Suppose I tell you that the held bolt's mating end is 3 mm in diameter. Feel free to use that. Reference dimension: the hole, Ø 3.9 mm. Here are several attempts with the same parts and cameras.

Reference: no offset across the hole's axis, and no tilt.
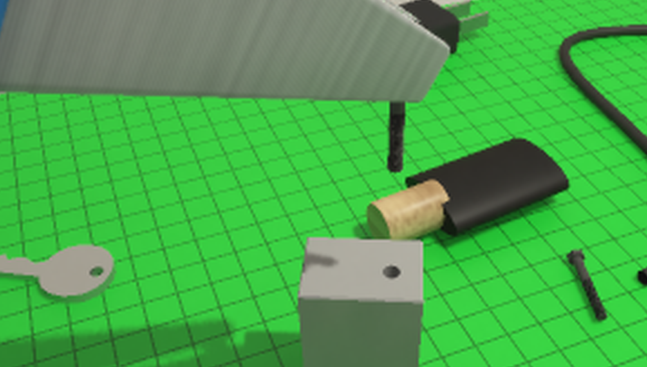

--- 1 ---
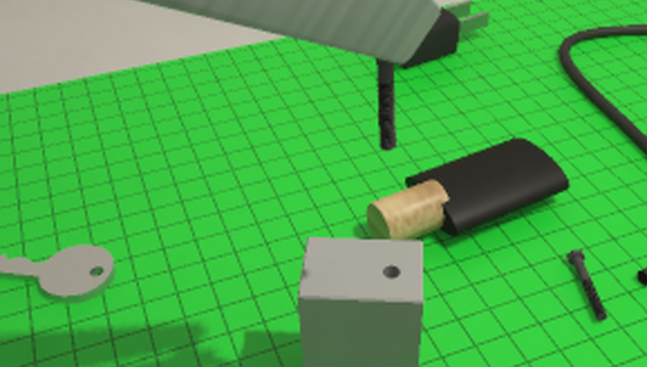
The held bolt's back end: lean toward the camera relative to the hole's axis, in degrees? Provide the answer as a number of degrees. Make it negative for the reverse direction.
-5
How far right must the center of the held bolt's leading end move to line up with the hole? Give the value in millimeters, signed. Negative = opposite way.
+1.5
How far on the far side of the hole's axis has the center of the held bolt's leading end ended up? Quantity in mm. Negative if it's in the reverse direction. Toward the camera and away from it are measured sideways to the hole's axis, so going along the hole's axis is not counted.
-4.4
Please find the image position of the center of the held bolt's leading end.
(387, 146)

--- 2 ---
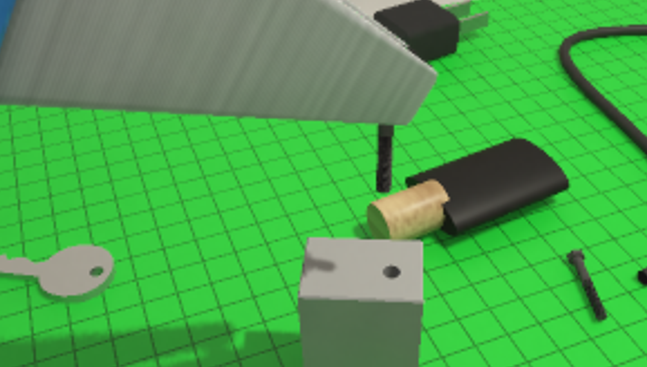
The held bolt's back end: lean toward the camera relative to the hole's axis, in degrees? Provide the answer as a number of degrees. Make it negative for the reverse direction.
-2
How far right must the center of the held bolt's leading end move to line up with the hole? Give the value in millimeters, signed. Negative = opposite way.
+2.1
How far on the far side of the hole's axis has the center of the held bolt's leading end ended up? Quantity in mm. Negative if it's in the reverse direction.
-1.0
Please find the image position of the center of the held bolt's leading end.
(383, 189)

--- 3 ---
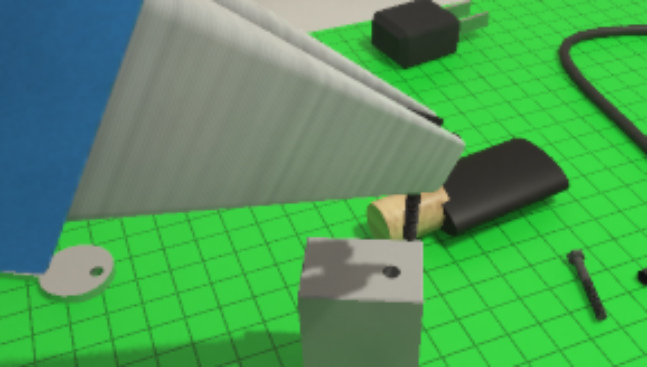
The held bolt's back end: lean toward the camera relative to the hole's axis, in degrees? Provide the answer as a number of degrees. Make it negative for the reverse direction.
+5
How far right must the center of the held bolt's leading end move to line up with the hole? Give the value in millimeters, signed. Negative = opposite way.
-3.5
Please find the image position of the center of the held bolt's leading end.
(409, 236)

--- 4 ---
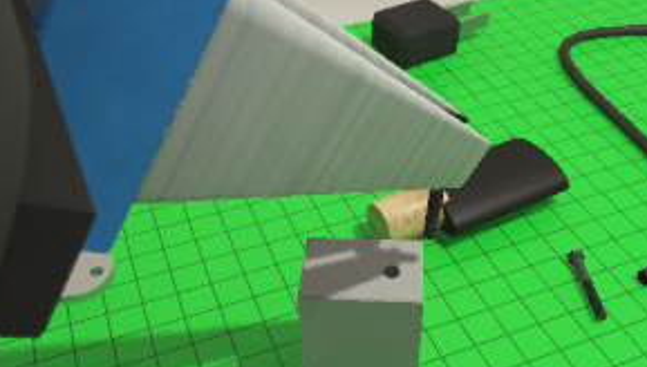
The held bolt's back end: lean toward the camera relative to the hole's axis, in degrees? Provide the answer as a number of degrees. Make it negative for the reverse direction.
+1
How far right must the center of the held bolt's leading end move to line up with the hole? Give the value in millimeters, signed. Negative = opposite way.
-7.8
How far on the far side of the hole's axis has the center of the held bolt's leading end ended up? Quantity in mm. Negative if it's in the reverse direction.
+4.0
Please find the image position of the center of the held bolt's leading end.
(429, 235)

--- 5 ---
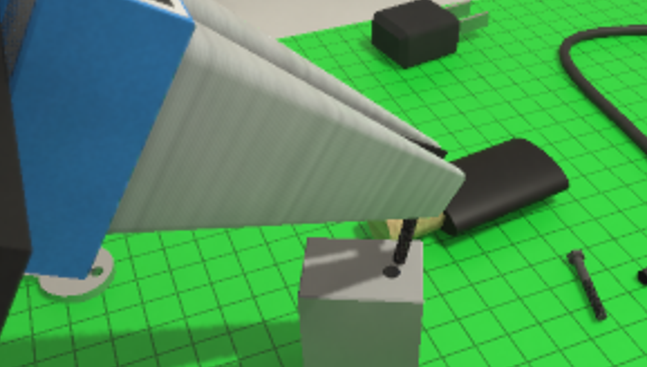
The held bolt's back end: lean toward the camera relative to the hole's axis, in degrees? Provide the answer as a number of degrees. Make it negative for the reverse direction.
-3
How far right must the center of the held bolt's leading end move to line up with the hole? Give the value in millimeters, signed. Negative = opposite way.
-1.5
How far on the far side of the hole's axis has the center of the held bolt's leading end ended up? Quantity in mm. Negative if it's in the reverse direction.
+3.1
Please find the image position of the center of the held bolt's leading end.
(398, 261)

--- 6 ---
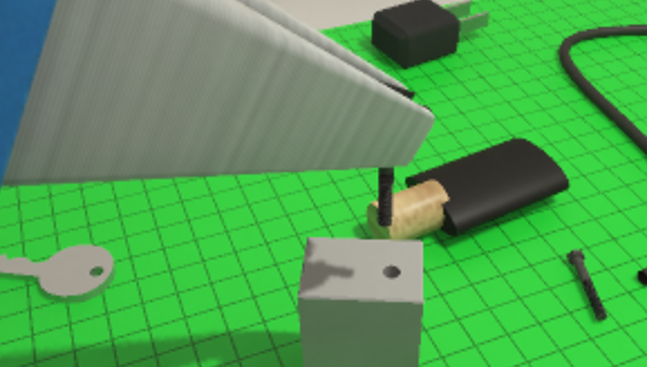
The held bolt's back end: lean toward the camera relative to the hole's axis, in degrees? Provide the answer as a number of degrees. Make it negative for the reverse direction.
0
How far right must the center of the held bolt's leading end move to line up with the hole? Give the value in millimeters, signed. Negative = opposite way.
+1.7
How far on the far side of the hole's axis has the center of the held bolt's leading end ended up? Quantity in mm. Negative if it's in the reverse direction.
-2.1
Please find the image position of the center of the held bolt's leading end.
(384, 222)

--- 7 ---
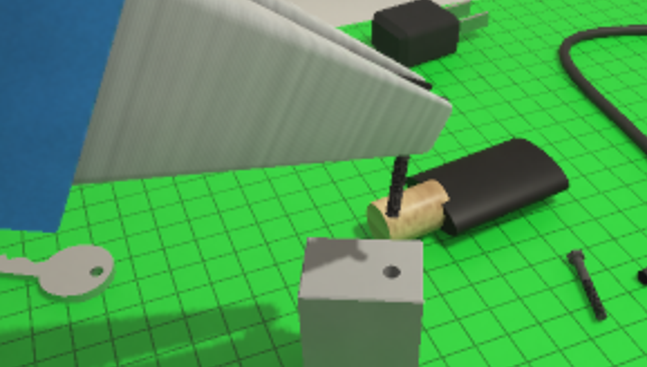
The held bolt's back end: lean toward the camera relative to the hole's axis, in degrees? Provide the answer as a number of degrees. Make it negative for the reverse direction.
-12
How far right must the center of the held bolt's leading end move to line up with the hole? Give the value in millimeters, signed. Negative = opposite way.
+0.3
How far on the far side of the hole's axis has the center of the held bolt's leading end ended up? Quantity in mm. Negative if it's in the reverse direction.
+2.9
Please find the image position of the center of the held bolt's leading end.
(392, 215)
